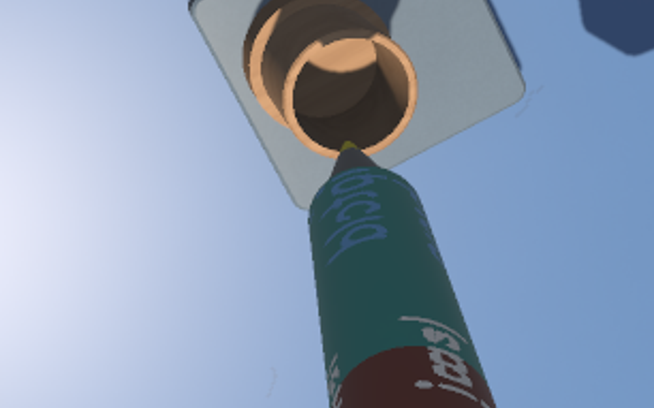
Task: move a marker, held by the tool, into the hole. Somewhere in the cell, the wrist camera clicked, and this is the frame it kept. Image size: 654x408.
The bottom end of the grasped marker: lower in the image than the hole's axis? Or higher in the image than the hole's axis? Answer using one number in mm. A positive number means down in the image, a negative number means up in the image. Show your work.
Leading end at (348, 145), hole at (350, 95)
Gap along the axis ≈ 17.5 mm
Pushed straight in, it lands at (324, 115)
Its miss has a component of 19.7 px down in the image
Scale that way ≈ 6.08 px/mm
Offset = 19.7 / 6.08 = 3.2 mm
So: 3.2
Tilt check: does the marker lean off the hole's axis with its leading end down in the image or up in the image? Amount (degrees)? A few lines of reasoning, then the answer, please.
Leading end at (348, 145)
50 mm back along its center line: (379, 279)
If it were straight, that would be at (448, 270)
The difference has a component of 10.8 px down in the image
At about 8.44 px/mm, that's 10.8 / 8.44 = 1.3 mm
Its back end leans asin(1.3 / 50) = 1° that way, so its leading end points up in the image
So: 1 deg up
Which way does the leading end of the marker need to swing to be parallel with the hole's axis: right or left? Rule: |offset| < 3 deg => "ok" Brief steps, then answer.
Leading end at (348, 145)
50 mm back along its center line: (379, 279)
If it were straight, that would be at (448, 270)
The difference has a component of 65.9 px left
At about 9.07 px/mm, that's 65.9 / 9.07 = 7.3 mm
Its back end leans asin(7.3 / 50) = 8° that way, so its leading end points right
So: left
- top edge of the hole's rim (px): (355, 38)
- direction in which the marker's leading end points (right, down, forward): [0.16, -0.33, 0.93]
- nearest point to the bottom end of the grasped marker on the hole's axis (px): (377, 124)
